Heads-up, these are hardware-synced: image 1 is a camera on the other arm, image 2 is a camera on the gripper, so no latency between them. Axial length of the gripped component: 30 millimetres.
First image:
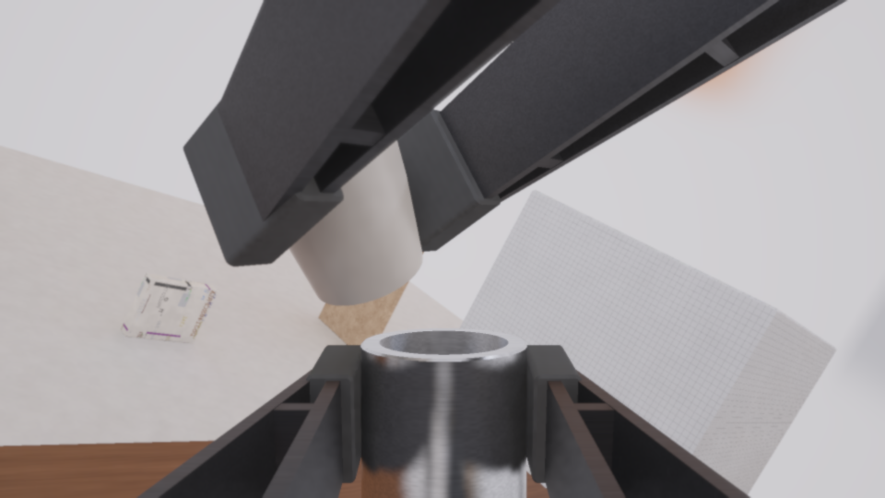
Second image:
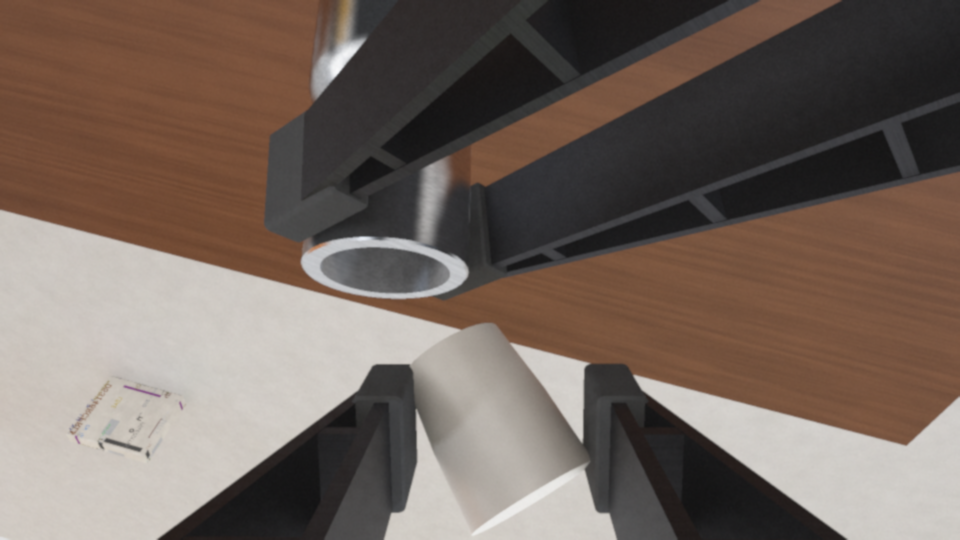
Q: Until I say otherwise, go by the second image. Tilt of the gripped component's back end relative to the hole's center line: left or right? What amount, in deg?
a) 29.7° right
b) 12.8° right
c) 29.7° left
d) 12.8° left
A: a
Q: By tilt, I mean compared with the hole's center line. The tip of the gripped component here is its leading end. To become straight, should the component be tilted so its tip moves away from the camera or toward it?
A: It should be tilted so its tip moves toward the camera.
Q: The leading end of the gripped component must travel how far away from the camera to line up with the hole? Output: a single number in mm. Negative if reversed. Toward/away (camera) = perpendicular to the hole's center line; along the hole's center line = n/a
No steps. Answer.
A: -5.9
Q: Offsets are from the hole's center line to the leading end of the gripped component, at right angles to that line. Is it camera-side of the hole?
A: No.
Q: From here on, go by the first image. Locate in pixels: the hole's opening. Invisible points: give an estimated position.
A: (443, 341)
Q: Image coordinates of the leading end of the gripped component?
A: (369, 271)
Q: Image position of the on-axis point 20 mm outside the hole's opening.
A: (443, 236)
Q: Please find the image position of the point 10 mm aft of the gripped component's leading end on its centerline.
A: (350, 224)
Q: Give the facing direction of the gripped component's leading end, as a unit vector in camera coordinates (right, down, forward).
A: [0.27, 0.84, 0.47]
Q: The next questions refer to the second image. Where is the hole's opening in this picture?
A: (385, 272)
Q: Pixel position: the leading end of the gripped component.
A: (451, 353)
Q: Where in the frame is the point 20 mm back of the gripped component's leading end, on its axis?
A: (504, 445)
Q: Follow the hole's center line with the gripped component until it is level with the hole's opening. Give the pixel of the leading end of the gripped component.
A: (453, 286)
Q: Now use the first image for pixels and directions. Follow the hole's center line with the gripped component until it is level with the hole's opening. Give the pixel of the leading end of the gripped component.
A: (369, 347)
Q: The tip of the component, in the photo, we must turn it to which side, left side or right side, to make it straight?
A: left
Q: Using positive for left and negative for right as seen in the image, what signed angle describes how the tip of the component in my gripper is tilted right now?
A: -16.8°
